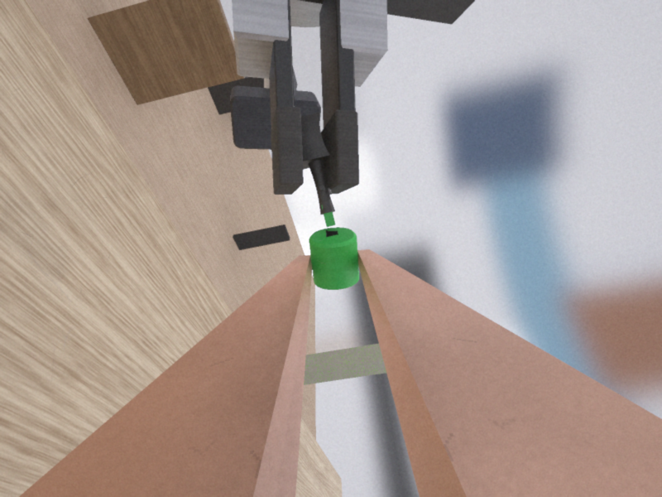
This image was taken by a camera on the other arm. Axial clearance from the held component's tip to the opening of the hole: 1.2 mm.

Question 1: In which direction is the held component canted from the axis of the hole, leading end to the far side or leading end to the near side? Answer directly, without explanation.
near side
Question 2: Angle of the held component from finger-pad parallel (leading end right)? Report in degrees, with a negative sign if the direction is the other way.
11
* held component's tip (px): [331, 226]
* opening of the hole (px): [331, 233]
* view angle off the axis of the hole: 70°
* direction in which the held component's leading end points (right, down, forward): [0.24, 0.97, 0.06]
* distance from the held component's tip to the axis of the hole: 3.8 mm
